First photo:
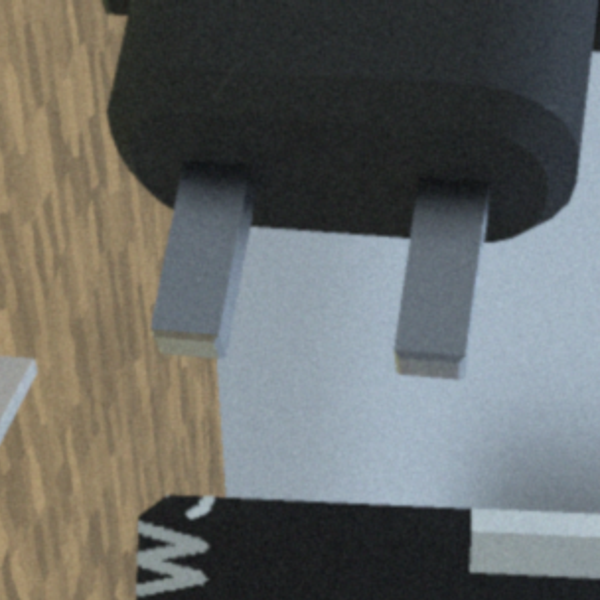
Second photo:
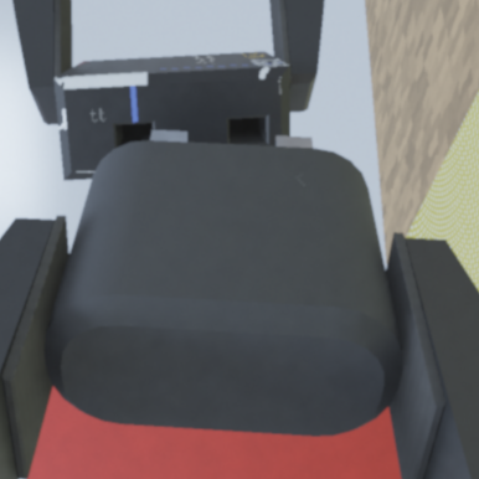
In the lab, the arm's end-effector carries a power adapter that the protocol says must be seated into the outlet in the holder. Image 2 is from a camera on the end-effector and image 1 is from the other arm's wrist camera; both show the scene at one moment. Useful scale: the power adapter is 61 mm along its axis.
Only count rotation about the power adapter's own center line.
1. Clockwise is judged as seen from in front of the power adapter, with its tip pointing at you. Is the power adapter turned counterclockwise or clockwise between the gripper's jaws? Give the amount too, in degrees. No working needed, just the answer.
0°
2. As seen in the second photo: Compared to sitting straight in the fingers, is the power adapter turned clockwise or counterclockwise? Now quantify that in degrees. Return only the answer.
0°
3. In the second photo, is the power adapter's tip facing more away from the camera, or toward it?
away
